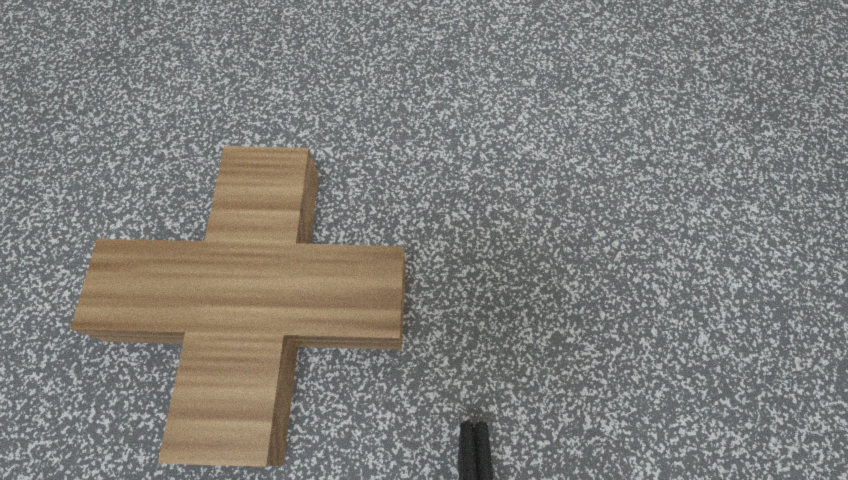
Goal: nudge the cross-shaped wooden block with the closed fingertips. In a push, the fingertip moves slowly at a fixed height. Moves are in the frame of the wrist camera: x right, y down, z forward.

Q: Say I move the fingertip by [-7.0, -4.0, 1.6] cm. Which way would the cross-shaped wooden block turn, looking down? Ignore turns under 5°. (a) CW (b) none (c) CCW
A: b

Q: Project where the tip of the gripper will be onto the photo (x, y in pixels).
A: [235, 286]

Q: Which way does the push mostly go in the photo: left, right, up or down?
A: left

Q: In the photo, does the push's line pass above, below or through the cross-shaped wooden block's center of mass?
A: Through it

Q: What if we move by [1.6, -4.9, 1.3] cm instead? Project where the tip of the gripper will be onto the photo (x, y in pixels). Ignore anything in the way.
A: [522, 256]

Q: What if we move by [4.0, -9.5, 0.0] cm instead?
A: [618, 87]
